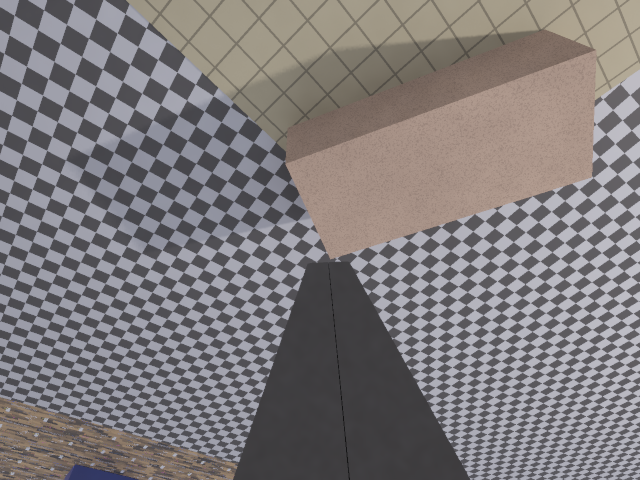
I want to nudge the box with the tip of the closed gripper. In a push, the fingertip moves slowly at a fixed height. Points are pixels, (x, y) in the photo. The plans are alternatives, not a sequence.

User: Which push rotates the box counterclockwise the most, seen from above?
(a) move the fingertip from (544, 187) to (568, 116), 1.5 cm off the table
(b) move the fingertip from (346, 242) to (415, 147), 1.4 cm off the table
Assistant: (a)

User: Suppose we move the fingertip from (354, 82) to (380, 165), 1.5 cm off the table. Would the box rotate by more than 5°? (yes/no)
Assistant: yes

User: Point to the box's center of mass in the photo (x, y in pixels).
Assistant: (431, 151)

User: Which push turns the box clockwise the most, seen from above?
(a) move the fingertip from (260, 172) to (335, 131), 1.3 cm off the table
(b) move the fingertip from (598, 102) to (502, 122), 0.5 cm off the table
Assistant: (a)

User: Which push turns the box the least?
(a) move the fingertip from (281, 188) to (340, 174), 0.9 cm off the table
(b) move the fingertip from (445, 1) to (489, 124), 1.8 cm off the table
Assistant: (a)
